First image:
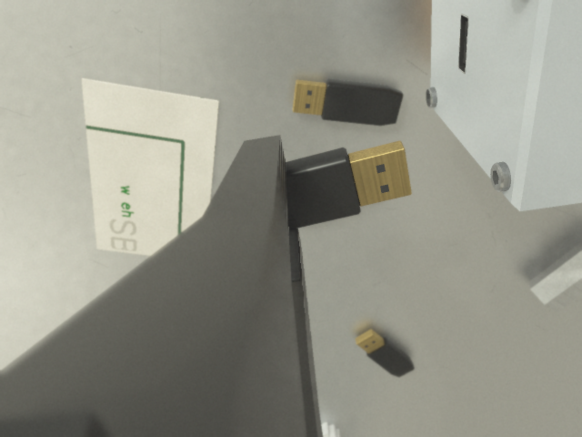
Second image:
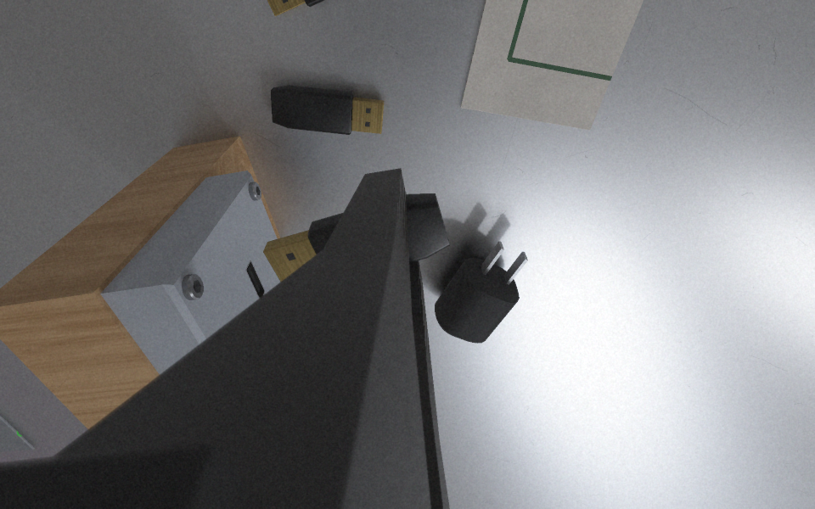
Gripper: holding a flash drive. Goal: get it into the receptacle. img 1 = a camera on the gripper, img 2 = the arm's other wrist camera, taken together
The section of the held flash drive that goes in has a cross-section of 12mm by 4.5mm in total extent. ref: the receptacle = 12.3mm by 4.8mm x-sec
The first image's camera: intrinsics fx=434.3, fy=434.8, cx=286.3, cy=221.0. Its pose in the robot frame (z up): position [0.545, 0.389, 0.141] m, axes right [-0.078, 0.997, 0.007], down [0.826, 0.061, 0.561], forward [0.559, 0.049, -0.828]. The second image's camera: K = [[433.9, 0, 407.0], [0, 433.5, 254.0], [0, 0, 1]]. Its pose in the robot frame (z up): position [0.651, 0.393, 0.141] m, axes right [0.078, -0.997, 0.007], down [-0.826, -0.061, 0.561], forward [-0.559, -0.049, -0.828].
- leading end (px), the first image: (406, 167)
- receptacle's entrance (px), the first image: (463, 44)
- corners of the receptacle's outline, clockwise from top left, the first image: (461, 14), (468, 18), (465, 73), (458, 67)
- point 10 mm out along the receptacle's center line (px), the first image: (420, 51)
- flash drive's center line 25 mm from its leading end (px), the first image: (298, 194)
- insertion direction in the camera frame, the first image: [0.99, -0.14, -0.09]
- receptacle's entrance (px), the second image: (255, 281)
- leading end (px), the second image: (275, 265)
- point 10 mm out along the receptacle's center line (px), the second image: (286, 276)
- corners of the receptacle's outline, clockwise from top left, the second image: (250, 261), (264, 291), (260, 300), (246, 270)
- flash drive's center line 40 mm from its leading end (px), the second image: (432, 222)
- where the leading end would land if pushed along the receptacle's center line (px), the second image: (203, 276)
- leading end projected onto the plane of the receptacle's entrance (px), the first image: (492, 154)
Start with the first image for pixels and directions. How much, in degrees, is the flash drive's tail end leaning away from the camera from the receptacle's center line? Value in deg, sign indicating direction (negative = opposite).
4
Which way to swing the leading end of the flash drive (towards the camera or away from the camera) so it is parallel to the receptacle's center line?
away
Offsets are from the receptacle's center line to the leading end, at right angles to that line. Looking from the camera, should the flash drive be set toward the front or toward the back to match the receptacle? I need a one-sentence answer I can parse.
It should be set toward the back.
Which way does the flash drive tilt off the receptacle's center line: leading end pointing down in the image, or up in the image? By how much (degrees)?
up, 6°
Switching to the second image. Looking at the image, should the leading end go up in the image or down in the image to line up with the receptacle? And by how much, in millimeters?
down, 3 mm
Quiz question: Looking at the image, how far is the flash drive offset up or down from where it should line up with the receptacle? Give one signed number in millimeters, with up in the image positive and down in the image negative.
+3 mm
